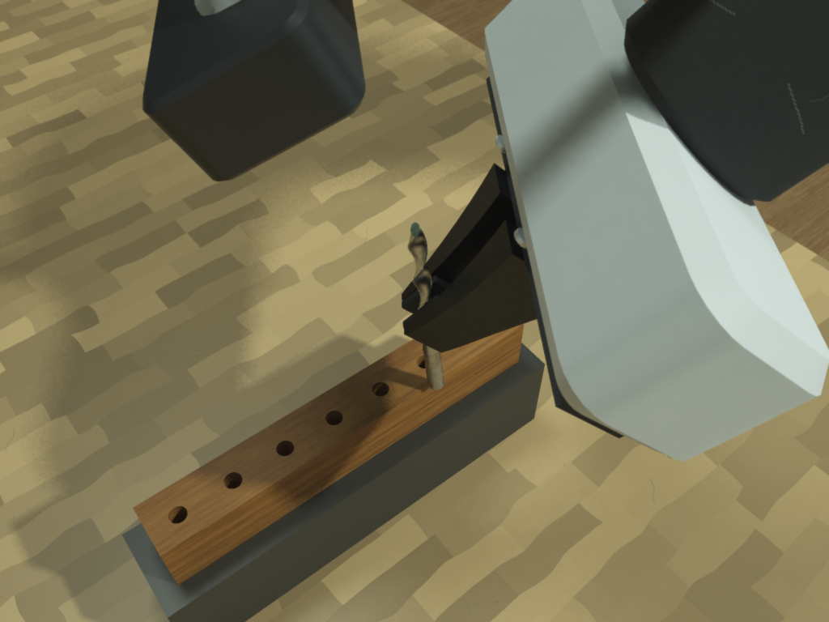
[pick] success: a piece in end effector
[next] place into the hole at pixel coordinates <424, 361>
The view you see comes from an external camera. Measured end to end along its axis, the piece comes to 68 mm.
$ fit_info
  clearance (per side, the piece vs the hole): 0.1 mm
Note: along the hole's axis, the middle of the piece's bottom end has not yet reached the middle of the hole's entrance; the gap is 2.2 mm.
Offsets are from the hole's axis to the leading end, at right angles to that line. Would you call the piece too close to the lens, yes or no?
Yes
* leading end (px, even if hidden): (436, 384)
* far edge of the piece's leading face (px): (436, 378)
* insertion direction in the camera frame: [0.01, 0.65, 0.76]
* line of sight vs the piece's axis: 35°
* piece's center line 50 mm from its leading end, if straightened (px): (438, 276)
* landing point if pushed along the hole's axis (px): (436, 388)
